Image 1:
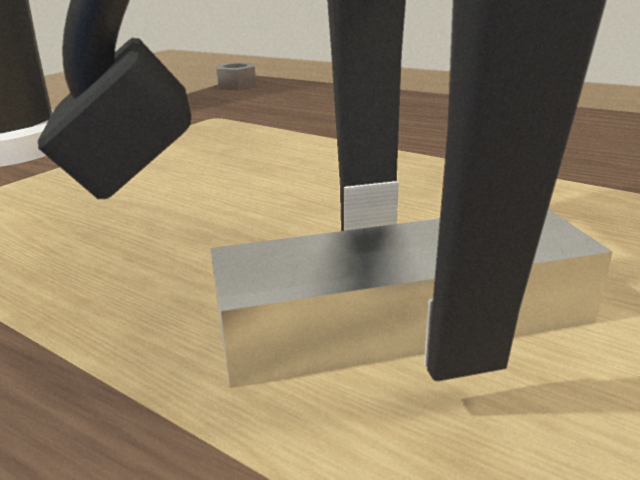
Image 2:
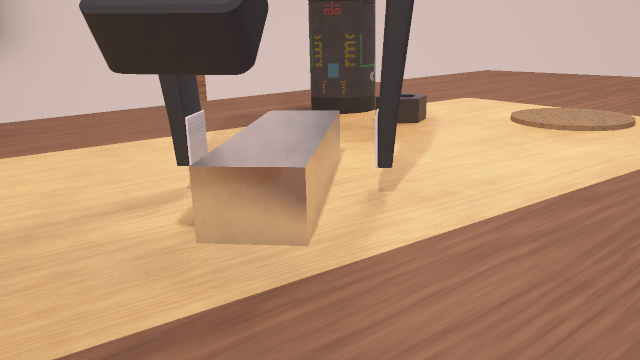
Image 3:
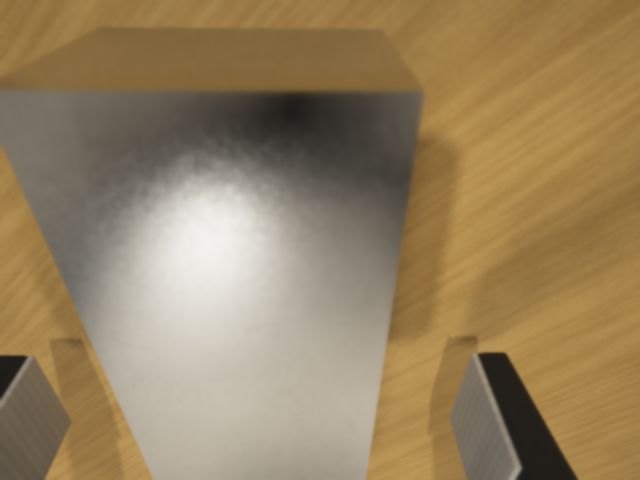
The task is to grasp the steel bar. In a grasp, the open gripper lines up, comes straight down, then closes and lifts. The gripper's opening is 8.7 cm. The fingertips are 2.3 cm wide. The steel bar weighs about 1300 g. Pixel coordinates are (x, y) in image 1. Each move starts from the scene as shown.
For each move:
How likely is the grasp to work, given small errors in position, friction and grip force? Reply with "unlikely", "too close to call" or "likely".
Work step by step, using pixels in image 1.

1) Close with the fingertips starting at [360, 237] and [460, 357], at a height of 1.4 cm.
Way in: clear.
The fingers overlap it by 1.6 cm from their tips.
Width at the pads: 4.3 cm
Once gripped, the pads press on it head-on.
Weight: about 1300 g
Center of mass: [405, 285], 0.1 cm horizontally from the middle of where it's gripped
The pads can hold that.
Answer: likely

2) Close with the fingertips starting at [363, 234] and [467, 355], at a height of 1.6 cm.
Way in: clear.
The fingers overlap it by 1.4 cm from their tips.
Width at the pads: 4.3 cm
Once gripped, the pads press on it head-on.
Weight: about 1300 g
Center of mass: [405, 285], 0.1 cm horizontally from the middle of where it's gripped
The pads can hold that.
Answer: likely

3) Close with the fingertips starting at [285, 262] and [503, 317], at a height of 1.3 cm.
Way in: a finger hits the steel bar at [519, 260].
Answer: unlikely

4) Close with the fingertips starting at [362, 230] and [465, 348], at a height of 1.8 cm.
Way in: clear.
The fingers overlap it by 1.2 cm from their tips.
Width at the pads: 4.3 cm
Once gripped, the pads press on it head-on.
Weight: about 1300 g
Center of mass: [405, 285], 0.1 cm horizontally from the middle of where it's gripped
The pads can hold that.
Answer: likely

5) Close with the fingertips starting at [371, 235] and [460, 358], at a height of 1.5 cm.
Way in: clear.
The fingers overlap it by 1.5 cm from their tips.
Width at the pads: 4.2 cm
Once gripped, the pads press on it head-on.
Weight: about 1300 g
Center of mass: [405, 285], 0.1 cm horizontally from the middle of where it's gripped
The pads can hold that.
Answer: likely
